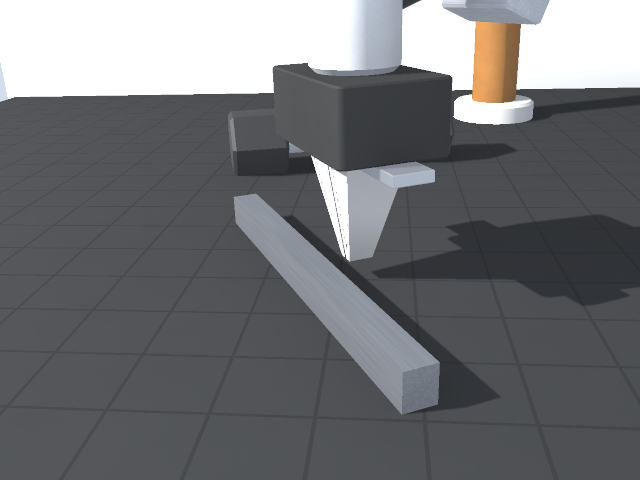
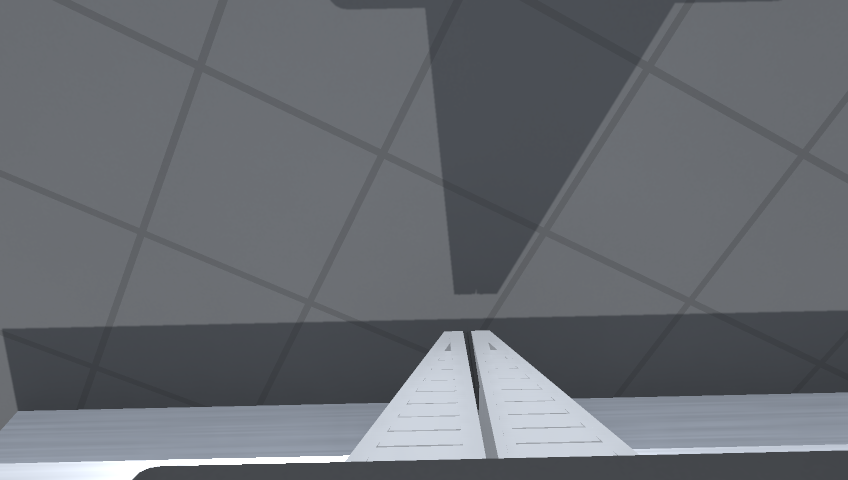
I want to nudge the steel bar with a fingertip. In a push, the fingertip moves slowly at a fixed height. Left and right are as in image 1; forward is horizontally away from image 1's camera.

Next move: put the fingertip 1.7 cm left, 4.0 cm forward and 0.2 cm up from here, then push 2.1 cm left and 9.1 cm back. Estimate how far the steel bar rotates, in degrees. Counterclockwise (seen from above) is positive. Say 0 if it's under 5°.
0
